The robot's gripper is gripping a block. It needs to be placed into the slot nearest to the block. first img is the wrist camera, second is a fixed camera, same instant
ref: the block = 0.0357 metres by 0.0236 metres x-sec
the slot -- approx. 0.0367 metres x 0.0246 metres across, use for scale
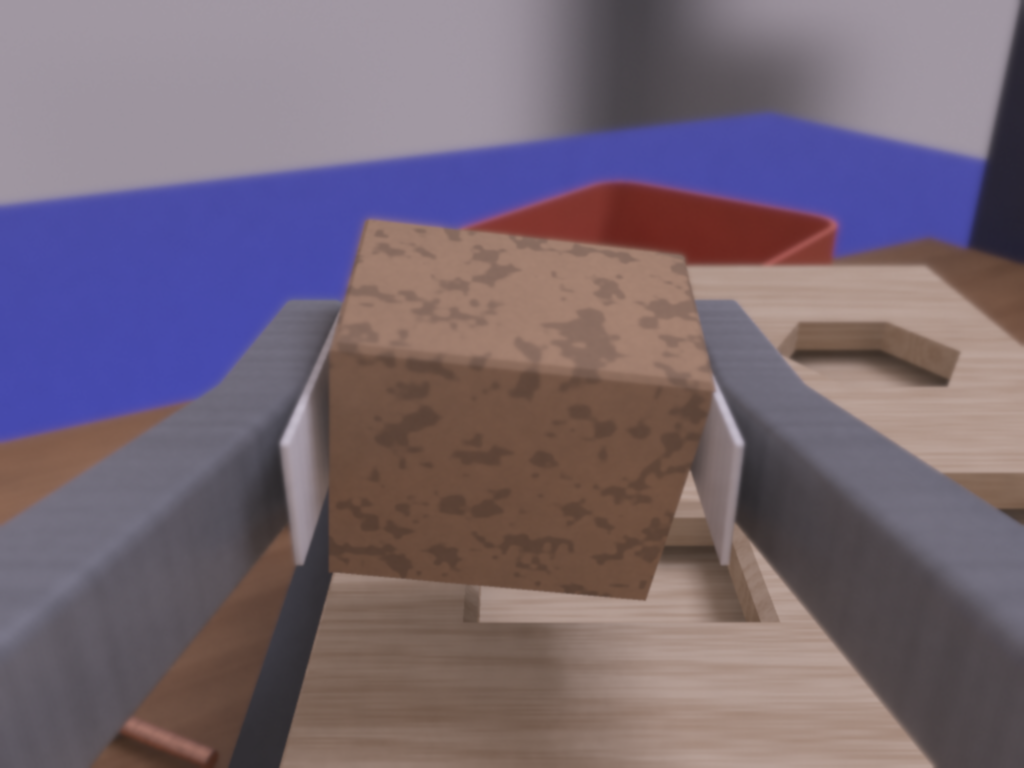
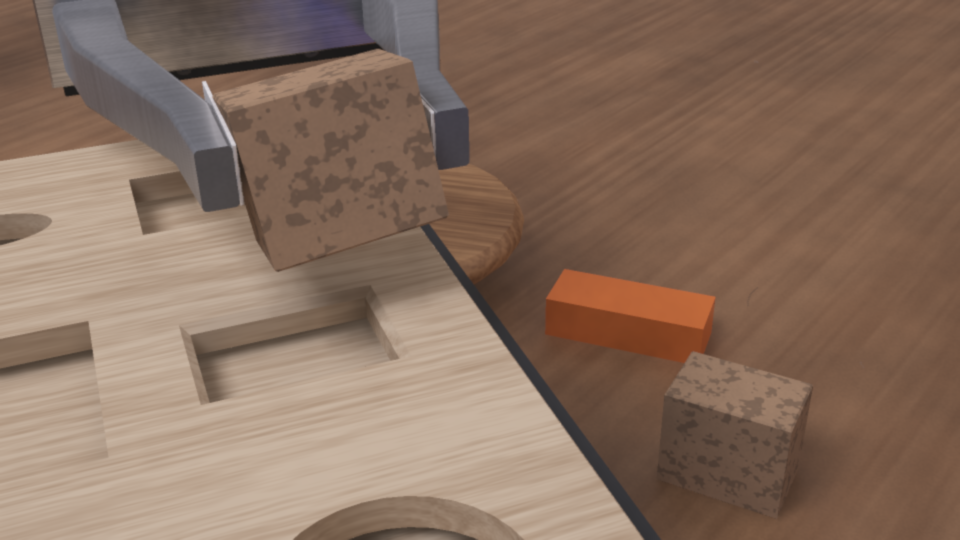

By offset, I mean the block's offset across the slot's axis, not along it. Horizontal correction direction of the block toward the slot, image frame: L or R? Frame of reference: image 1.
R
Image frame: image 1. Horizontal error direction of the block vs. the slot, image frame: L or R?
L
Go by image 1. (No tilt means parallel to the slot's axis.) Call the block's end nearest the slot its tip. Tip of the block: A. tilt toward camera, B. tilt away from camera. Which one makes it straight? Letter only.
A
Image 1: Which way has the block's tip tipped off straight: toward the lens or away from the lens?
Away from the lens, by 13°.
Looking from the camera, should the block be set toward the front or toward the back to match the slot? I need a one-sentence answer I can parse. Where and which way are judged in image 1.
It should be set toward the back.
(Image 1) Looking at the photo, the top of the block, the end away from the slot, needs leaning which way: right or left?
left
